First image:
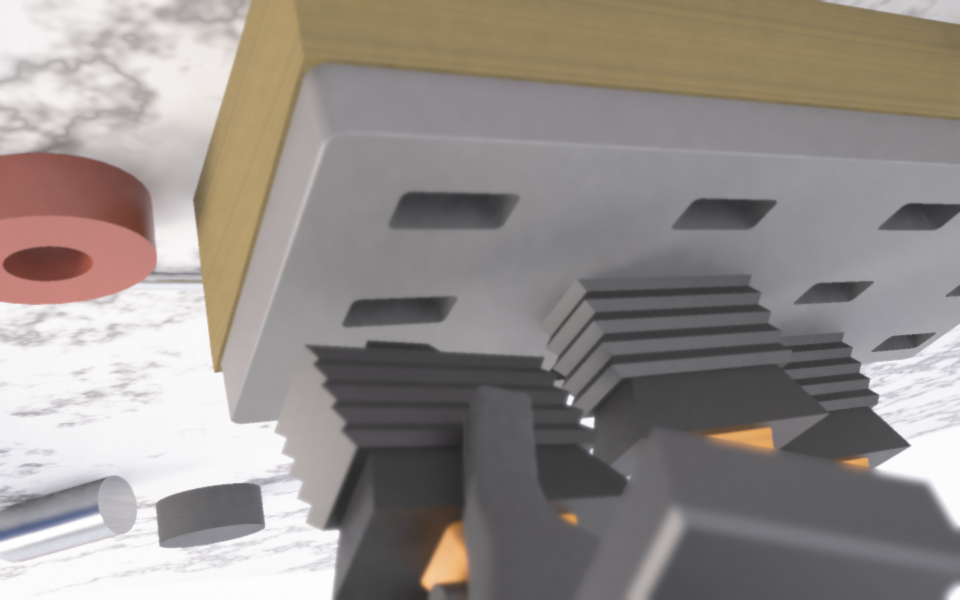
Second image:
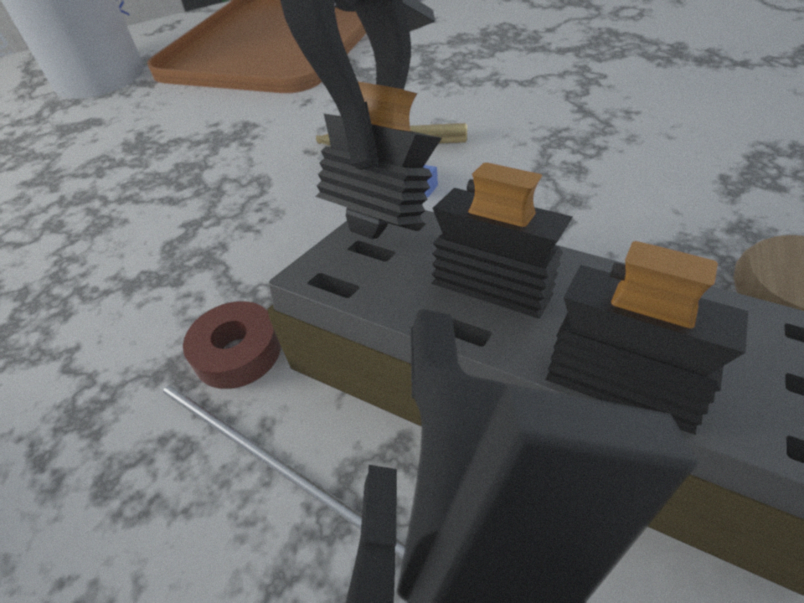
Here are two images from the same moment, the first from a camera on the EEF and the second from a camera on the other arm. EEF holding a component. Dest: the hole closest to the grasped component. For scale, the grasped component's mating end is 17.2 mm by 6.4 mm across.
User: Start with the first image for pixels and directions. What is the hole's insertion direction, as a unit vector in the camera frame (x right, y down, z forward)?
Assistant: [-0.28, -0.83, 0.48]
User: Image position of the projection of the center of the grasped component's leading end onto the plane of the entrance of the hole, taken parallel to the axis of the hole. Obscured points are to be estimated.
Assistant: (384, 315)
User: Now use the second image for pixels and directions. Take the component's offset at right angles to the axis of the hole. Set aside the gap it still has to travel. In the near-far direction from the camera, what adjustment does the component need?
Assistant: Move it nearer the camera.
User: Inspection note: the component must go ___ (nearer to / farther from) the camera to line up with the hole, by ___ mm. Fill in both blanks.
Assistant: Nearer to, 0.8 mm
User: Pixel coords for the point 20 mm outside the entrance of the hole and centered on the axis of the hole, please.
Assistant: (369, 207)
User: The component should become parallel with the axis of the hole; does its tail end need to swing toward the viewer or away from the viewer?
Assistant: Toward
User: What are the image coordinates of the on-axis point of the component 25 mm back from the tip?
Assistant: (374, 172)
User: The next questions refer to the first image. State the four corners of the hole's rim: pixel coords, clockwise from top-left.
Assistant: (353, 299), (460, 295), (443, 322), (340, 327)
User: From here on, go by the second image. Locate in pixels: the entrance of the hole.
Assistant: (371, 250)
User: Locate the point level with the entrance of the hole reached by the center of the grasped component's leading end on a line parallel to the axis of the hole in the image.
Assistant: (364, 250)
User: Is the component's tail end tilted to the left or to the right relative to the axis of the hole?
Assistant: Right
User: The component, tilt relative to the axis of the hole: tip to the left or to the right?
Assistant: Left
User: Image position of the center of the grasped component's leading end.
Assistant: (363, 234)
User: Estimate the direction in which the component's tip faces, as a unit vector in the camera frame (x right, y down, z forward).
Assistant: [-0.18, 0.92, 0.35]
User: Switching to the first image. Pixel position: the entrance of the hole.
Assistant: (400, 311)
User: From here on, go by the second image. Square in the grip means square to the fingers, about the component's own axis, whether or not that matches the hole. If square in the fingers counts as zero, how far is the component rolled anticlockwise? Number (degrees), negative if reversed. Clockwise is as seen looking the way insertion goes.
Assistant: -8
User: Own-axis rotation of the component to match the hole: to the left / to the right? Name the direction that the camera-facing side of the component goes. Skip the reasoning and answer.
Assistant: Right
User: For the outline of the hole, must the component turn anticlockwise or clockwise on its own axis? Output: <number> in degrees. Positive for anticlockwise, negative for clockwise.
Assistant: 8
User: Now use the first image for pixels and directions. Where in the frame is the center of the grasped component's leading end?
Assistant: (394, 351)
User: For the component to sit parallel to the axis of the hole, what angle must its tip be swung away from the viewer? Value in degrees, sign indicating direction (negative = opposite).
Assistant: -19
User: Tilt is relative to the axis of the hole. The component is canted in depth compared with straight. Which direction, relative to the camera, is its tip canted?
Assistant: Away from the camera
